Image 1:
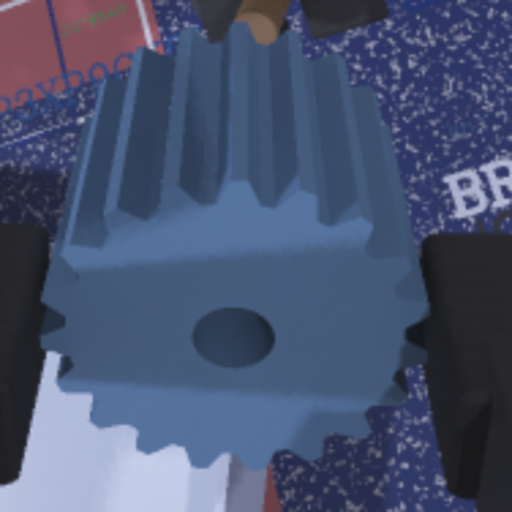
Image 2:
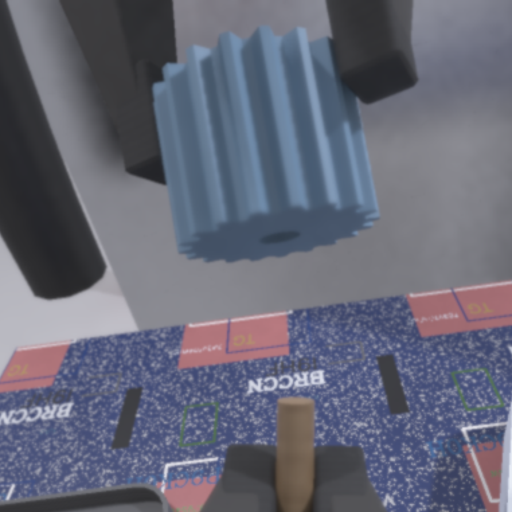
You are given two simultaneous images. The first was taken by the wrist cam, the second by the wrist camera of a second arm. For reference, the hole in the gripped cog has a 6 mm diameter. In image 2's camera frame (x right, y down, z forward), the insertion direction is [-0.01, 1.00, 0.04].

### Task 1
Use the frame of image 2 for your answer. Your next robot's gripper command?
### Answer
Swing the gripped cog's tail end 11° to the right and 6° toward the viewer, pivoting on its leading end. Move the gripped cog 2.6 mm to the right and 1.5 mm toward the viewer. Then slide it straight on.
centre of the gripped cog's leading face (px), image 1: [235, 157]
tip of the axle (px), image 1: [253, 32]
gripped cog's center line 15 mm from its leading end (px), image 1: [234, 274]
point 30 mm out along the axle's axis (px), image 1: [182, 200]
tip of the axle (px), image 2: [296, 400]
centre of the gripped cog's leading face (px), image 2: [279, 237]
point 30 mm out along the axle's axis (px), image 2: [299, 184]
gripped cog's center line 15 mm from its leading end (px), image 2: [261, 135]
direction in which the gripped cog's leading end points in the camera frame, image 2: [0.17, 0.98, -0.06]
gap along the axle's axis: 22.8 mm
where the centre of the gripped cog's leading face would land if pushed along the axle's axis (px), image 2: [277, 398]
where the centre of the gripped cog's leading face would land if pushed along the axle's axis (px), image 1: [280, 36]
